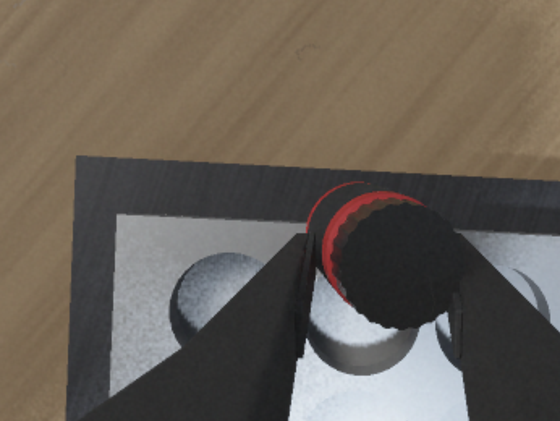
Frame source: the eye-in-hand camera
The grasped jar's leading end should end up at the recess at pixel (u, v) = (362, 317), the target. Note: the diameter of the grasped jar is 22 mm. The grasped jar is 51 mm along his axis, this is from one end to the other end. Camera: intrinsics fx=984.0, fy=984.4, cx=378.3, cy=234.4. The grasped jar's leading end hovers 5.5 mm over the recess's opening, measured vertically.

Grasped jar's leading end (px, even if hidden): (356, 233)
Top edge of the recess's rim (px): (362, 258)
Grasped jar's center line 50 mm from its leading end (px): (402, 266)
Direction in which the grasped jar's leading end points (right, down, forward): [-0.17, -0.11, 0.98]
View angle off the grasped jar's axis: 11°
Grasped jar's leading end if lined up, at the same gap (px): (363, 320)
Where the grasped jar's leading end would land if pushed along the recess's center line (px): (355, 232)
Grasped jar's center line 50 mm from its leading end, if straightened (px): (368, 245)
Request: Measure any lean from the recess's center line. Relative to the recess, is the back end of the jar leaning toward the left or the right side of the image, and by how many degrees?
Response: Toward the right side, 6 degrees
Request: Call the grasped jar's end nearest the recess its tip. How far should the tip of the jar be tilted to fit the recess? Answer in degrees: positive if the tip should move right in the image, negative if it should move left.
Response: +6°
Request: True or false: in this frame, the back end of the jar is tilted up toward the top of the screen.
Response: False
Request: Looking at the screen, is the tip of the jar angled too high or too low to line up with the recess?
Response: Too high
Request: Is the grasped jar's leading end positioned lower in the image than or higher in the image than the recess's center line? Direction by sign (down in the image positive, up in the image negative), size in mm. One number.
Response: -18.7
